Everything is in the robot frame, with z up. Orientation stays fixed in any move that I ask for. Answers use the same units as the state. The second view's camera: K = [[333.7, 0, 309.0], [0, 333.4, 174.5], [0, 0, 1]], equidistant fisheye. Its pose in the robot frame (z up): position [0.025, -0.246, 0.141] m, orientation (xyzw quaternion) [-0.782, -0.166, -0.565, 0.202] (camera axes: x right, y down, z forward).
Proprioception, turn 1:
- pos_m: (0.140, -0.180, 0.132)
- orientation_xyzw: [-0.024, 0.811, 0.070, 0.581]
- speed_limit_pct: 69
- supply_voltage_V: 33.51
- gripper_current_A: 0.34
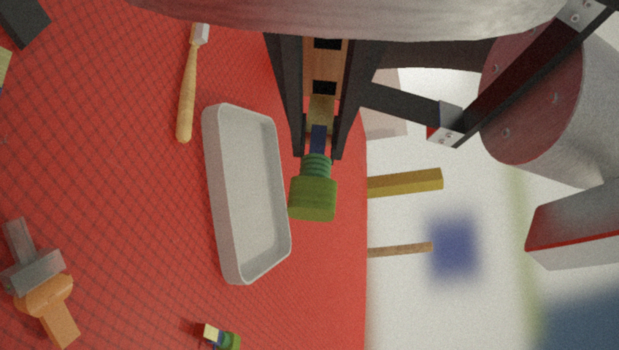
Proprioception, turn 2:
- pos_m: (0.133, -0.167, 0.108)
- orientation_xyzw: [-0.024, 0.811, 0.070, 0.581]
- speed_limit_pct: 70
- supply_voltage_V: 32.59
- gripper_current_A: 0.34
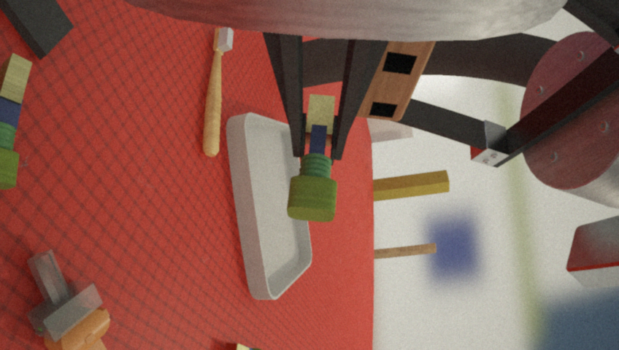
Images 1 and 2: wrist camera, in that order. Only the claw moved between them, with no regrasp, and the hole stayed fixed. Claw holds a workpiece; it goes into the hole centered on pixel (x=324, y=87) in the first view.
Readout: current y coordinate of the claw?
-0.167
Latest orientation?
[-0.024, 0.811, 0.070, 0.581]
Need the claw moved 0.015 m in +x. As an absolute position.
(0.148, -0.167, 0.108)
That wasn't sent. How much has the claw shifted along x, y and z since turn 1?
(-0.007, 0.013, -0.024)
